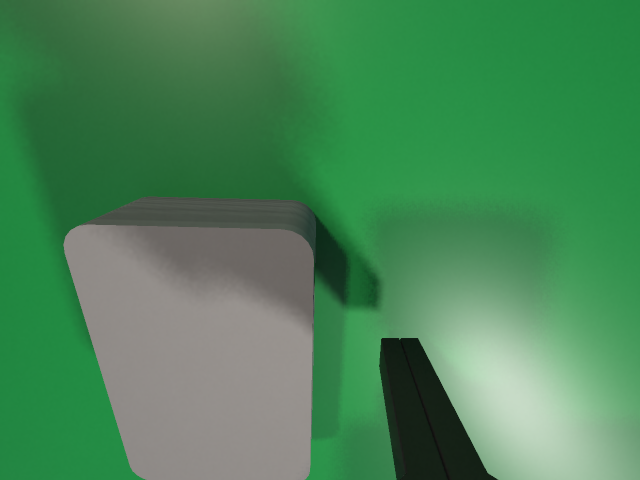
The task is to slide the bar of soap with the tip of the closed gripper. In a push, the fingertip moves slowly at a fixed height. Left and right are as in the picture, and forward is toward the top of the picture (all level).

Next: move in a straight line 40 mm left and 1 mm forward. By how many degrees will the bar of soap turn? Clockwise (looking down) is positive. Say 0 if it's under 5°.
0

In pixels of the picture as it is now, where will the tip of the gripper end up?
(258, 349)

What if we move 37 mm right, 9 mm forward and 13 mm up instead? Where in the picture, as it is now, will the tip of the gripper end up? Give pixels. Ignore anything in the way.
(571, 362)

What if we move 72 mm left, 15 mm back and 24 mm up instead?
(105, 476)
